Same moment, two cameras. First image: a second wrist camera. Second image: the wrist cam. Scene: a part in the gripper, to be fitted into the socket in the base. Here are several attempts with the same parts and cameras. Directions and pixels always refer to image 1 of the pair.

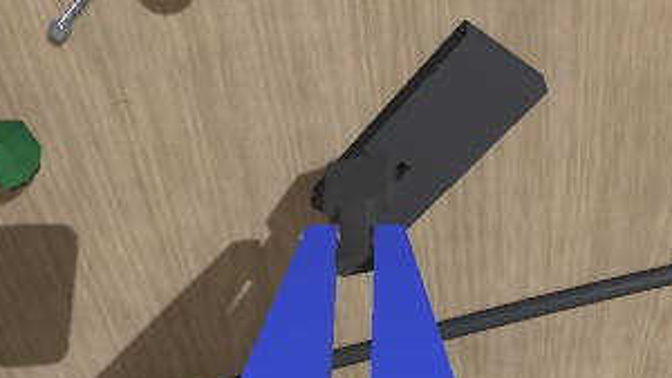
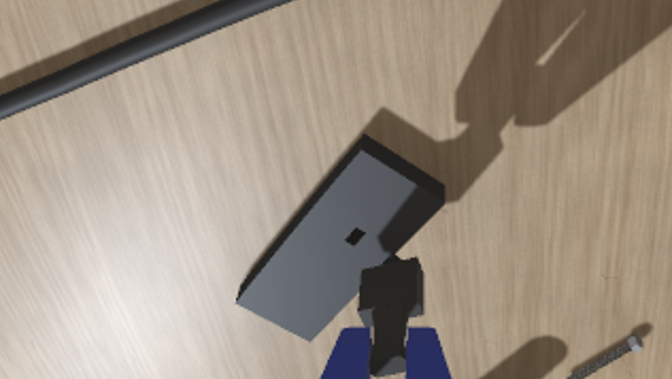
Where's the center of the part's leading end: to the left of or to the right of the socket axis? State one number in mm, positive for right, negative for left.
-9.1

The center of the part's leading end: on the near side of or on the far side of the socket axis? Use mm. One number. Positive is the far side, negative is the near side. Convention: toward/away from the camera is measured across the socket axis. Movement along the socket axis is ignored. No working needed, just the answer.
-6.4

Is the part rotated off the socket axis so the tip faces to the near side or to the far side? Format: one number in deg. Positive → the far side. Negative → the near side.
-2

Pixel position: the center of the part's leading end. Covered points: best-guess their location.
(360,151)

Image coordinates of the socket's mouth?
(399,171)

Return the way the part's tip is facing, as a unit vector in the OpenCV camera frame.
[0.00, -0.71, 0.70]

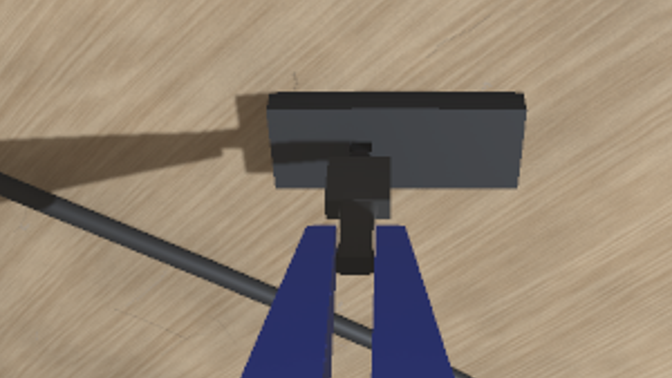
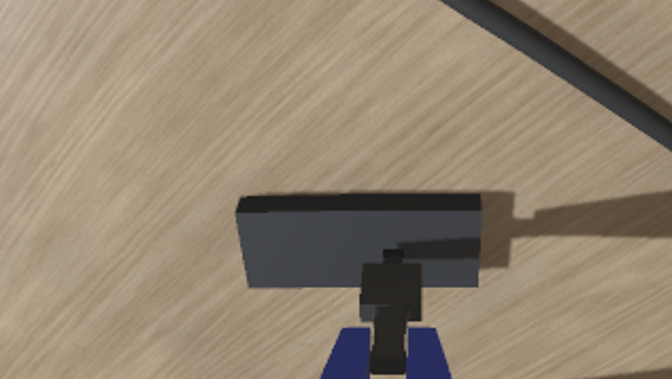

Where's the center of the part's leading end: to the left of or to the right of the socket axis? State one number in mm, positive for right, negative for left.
0.0

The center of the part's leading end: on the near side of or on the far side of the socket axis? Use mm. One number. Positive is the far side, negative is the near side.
0.0

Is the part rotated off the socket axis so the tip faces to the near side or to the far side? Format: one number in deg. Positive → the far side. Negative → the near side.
0

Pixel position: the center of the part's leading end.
(360,151)

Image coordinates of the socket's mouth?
(360,146)

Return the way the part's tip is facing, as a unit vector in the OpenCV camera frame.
[0.00, -0.71, 0.70]

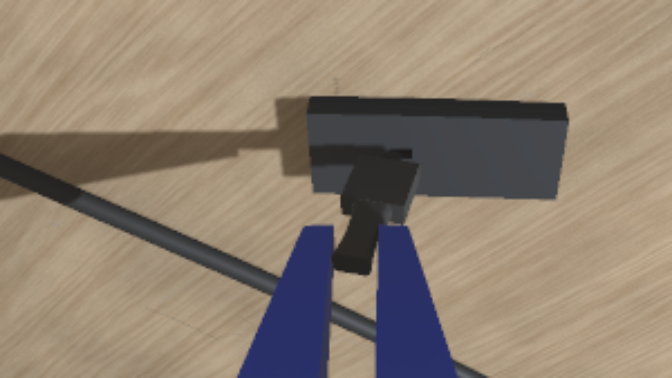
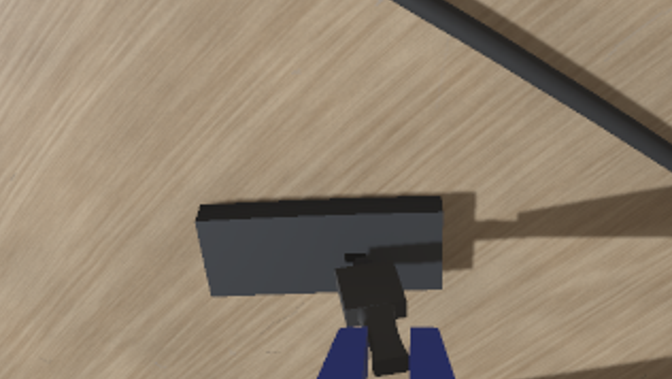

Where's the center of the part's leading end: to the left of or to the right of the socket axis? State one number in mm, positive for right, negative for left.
-1.3

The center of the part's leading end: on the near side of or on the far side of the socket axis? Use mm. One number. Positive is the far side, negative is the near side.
-0.1

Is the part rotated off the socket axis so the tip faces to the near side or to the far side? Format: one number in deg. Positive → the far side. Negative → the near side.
0

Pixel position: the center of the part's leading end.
(394,154)

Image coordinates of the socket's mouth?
(400,153)

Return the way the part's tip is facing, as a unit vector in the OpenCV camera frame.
[0.24, -0.69, 0.69]
